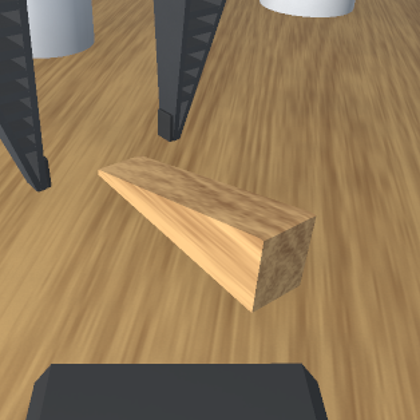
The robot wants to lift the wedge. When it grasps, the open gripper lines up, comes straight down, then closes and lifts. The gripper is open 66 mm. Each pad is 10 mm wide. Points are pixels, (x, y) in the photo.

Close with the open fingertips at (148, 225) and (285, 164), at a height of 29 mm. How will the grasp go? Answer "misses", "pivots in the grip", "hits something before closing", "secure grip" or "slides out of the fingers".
misses
